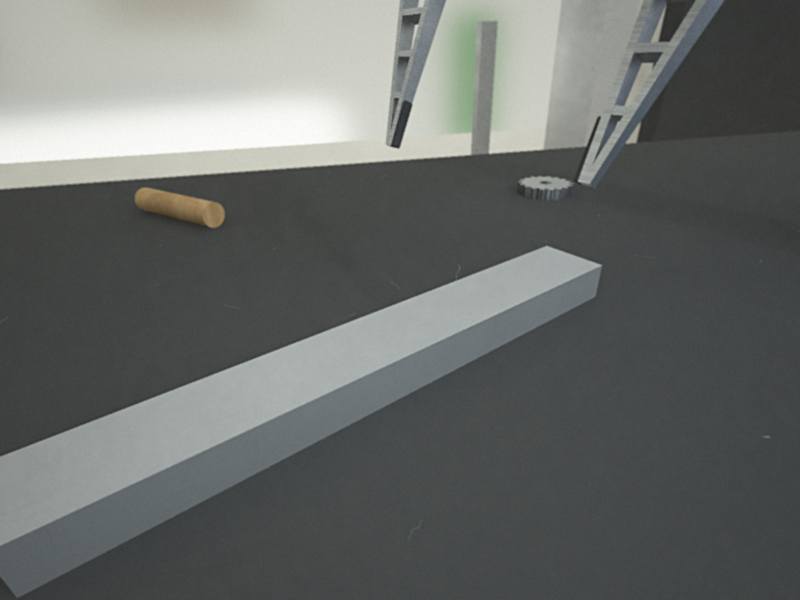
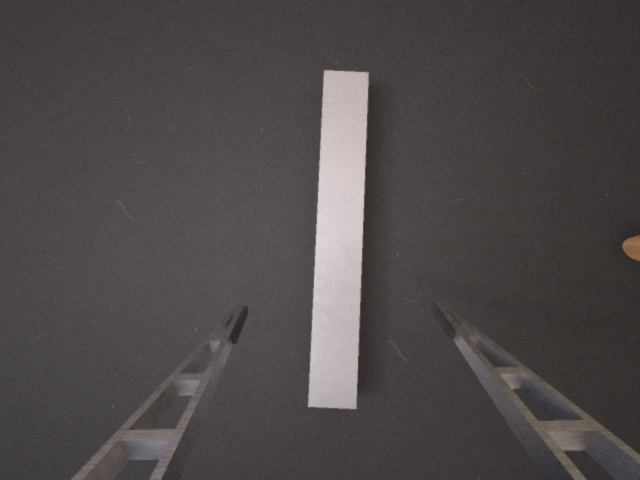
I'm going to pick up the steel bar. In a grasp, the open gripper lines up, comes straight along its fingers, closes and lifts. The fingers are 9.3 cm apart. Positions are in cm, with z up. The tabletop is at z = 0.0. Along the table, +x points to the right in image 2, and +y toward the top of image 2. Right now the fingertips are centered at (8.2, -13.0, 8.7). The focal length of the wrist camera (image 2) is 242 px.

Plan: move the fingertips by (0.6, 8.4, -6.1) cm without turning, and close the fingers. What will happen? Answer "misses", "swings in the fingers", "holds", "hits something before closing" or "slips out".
misses

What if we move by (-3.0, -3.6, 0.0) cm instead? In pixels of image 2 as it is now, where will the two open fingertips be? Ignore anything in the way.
(186, 383) and (372, 379)

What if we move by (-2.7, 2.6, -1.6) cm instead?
(210, 257) and (369, 255)

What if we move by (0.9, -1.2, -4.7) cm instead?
(280, 311) and (413, 308)

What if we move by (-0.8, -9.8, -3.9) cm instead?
(250, 447) and (393, 444)

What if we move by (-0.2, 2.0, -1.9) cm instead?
(254, 267) and (411, 264)

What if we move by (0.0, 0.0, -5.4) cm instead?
(269, 291) and (396, 289)

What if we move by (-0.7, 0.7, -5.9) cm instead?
(262, 281) and (385, 278)
